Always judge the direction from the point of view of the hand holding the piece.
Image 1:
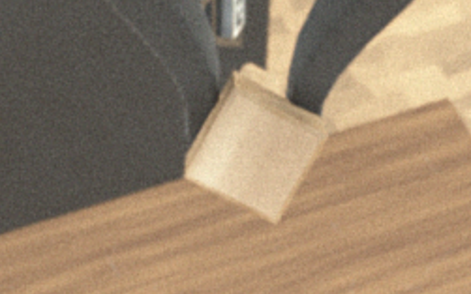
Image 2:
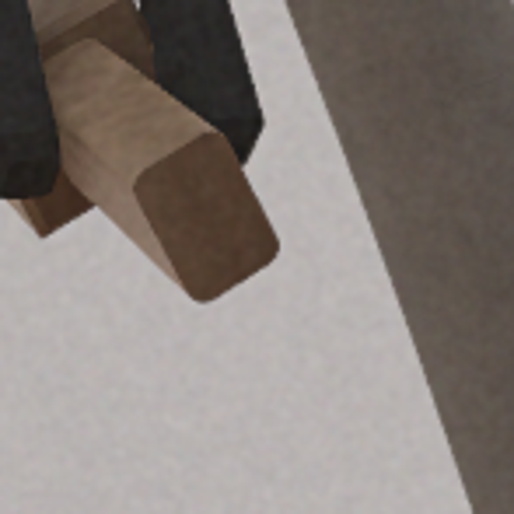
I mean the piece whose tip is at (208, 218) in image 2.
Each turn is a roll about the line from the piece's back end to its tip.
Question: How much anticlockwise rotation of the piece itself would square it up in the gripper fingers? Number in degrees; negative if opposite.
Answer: +28
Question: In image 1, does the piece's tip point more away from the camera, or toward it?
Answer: away
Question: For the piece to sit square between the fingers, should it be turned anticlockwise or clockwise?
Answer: anticlockwise
